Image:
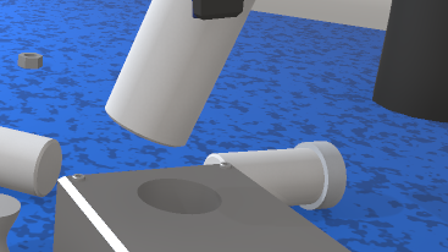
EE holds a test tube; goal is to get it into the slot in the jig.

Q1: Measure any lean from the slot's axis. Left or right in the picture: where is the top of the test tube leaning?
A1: Right

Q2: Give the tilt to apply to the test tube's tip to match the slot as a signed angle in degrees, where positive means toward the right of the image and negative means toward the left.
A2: +18°

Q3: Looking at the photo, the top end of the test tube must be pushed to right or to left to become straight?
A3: left

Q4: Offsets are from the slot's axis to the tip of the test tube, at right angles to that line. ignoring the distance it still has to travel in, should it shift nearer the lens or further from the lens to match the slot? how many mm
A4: further from the lens, 10.1 mm

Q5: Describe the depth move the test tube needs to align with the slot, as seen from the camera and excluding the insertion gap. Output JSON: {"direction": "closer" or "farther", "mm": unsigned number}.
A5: {"direction": "farther", "mm": 10.1}

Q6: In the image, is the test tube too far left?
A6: Yes

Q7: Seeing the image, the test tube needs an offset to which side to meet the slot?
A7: The right

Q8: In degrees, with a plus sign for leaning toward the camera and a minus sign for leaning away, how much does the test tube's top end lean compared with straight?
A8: -5°

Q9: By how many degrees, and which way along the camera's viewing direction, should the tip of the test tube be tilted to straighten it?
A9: 5° away from the camera
